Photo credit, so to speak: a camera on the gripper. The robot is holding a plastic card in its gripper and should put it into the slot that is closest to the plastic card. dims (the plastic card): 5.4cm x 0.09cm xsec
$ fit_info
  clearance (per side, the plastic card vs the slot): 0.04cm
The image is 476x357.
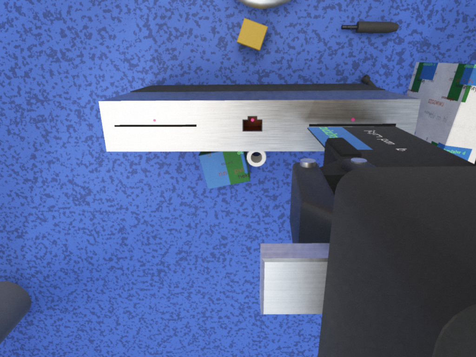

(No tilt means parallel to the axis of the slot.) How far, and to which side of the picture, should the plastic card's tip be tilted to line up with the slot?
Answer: 2.1° to the right
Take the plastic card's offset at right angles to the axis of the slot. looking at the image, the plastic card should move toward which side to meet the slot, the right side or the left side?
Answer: the right side
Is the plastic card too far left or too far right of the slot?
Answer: left
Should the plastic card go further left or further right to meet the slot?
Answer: right
